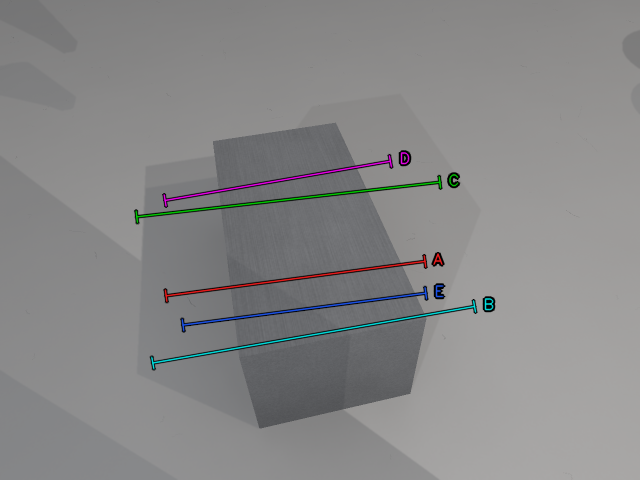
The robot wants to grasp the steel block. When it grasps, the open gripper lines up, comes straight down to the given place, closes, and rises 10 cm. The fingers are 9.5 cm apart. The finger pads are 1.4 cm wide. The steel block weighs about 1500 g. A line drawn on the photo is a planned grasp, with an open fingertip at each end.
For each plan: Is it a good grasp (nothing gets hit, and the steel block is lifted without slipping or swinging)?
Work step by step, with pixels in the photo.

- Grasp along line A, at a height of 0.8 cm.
Open fingertips: (166, 295) and (424, 261)
Way in: clear.
The fingers overlap it by 3.2 cm from their tips.
Width at the pads: 4.8 cm
Once gripped, the pads press on it head-on.
Weight: about 1500 g
Center of mass: (302, 255), 0.1 cm horizontally from the middle of where it's gripped
The pads can hold that.
Answer: Yes
